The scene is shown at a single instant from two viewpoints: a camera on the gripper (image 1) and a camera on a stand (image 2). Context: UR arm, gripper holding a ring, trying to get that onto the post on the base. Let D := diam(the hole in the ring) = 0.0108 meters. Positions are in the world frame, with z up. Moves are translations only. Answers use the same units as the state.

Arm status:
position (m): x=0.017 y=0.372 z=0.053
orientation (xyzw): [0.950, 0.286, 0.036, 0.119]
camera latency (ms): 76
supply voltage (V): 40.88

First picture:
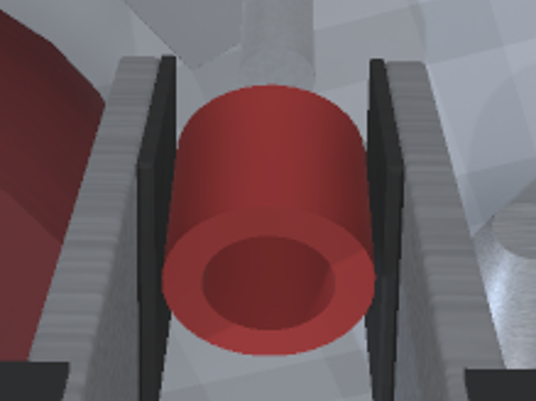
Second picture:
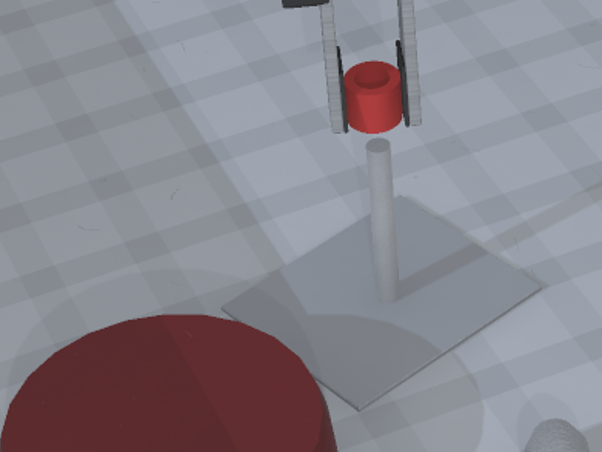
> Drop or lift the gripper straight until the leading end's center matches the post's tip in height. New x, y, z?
x=0.017 y=0.372 z=0.042
